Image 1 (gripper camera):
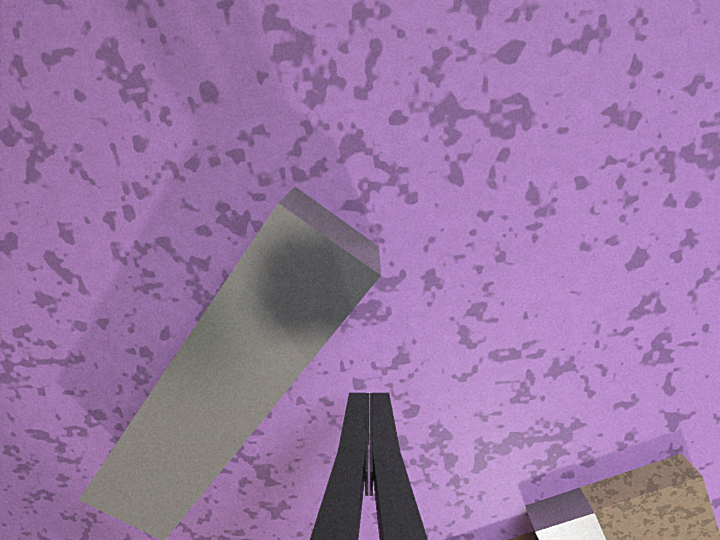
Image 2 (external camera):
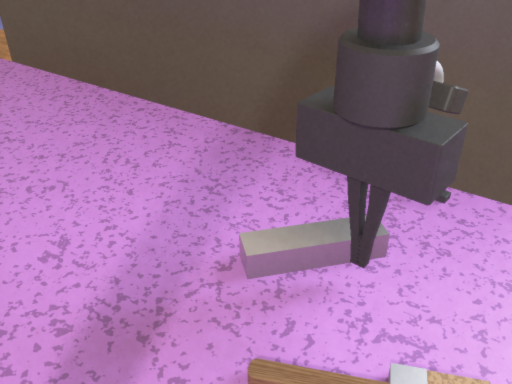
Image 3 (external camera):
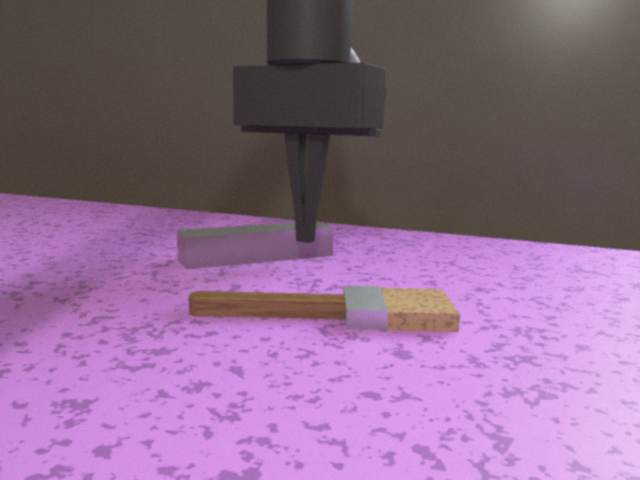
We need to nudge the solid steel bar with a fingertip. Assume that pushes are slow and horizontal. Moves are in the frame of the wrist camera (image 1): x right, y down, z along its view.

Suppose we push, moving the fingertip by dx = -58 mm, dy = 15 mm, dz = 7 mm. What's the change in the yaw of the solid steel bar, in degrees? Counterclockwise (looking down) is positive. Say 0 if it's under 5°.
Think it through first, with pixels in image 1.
The push goes from (369, 403) to (212, 439).
In image 1, it goes mostly left.
The center of mass is at (224, 376). Projected to the push's height, it's at (216, 392).
The push's line passes below the center of mass.
Pushing left, below the center of mass, turns it clockwise.
Answer: -13

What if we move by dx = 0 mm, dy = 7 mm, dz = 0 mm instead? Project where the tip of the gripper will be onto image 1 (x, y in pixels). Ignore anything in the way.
(369, 423)
